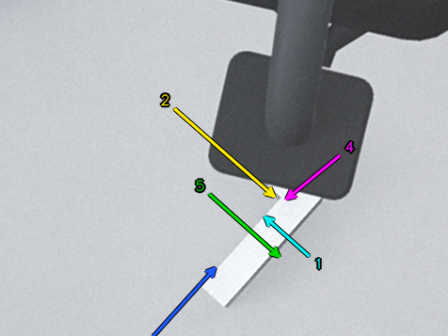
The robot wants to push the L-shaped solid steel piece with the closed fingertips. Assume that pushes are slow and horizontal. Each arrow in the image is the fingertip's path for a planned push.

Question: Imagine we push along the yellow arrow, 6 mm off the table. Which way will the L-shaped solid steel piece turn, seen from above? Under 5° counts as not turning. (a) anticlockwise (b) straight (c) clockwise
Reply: c
